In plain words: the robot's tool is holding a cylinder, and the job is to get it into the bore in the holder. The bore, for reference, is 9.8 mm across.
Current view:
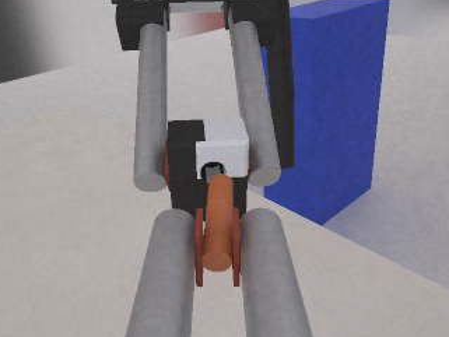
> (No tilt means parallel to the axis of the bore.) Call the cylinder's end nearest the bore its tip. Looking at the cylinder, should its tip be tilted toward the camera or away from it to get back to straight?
away

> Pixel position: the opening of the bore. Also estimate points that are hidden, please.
(213, 172)

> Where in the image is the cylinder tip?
(221, 183)

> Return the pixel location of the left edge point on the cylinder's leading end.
(209, 184)

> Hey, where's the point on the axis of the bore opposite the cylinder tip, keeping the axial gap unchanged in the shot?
(214, 184)

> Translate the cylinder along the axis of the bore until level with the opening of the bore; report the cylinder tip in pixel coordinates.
(219, 172)
